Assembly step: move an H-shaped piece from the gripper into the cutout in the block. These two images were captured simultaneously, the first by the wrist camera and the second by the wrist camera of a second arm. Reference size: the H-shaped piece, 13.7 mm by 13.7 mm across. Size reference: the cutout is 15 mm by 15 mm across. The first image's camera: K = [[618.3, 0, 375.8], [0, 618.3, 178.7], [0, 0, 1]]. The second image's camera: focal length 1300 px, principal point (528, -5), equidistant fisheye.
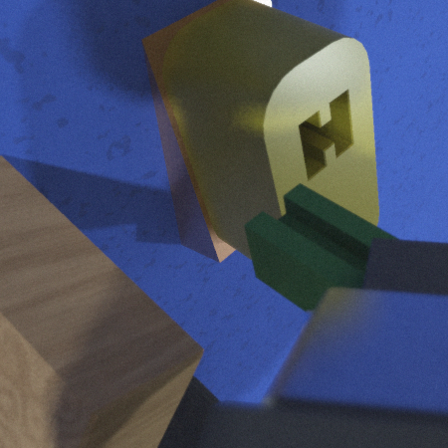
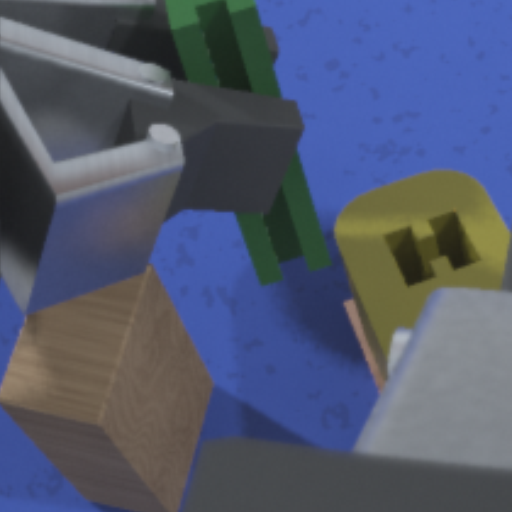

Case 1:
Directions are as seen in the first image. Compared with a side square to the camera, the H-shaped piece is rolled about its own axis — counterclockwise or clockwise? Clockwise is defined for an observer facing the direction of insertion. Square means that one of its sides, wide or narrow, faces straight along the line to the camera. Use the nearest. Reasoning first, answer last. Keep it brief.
Across its tip, its midline runs from (250, 252) to (303, 209)
Square to the camera, that would run from (257, 262) to (298, 199)
So it's rolled about 31° clockwise
Answer: clockwise

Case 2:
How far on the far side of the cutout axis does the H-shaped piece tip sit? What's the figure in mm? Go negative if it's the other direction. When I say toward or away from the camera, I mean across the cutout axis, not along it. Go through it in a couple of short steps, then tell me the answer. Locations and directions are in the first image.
The first image: tip at (277, 230), cutout at (328, 135)
The second image: tip at (288, 250), cutout at (431, 246)
Let g be the gap along the axis, d the offset away from the first image's camera, and s the offset downward in the first image
s ≈ 21.3 mm
In the first image it looks -0.6 mm out along the axis: 0.82 g + 0.57 d - 0.05 s = -0.6
In the second image it looks 4.8 mm out along the axis: 0.69 g - 0.51 d - 0.51 s = 4.8
Solving: g = 11.3 mm, d = -15.4 mm
Answer: -15.4

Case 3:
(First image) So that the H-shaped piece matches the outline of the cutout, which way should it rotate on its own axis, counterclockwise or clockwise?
counterclockwise

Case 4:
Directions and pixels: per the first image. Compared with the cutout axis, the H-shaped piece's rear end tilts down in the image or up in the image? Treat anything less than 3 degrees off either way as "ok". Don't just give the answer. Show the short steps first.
Tip at (277, 230)
10 mm back along its center line: (317, 255)
If it were straight, that would be at (317, 255)
The difference has a component of 0.0 px up in the image
At about 5.72 px/mm, that's 0.0 / 5.72 = 0.0 mm
Its rear end leans asin(0.0 / 10) = 0° that way
Answer: ok
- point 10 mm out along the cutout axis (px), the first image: (363, 153)
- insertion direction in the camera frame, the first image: [-0.78, -0.40, 0.48]
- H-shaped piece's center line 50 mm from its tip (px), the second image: (222, 40)
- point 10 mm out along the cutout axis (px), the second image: (423, 211)
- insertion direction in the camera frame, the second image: [0.10, 0.80, 0.59]
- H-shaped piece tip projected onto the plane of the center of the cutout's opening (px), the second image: (302, 290)
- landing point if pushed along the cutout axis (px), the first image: (236, 204)

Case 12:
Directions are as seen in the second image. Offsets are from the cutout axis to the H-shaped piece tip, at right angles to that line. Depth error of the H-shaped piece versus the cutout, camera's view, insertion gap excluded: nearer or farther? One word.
nearer

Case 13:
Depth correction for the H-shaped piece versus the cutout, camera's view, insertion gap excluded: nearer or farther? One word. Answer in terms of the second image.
farther

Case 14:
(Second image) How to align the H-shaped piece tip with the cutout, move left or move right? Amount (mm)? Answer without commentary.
right, 26.3 mm

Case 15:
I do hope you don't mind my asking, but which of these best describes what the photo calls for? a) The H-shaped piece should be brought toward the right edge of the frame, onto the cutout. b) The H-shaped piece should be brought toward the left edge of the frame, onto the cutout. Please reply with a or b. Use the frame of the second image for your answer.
a
